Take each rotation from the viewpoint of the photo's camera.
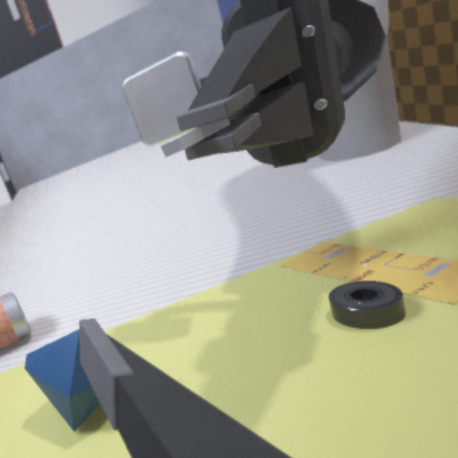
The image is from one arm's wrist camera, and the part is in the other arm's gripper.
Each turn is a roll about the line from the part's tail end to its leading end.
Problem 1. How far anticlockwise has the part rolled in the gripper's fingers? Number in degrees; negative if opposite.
+11
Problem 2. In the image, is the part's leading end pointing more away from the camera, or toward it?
Toward
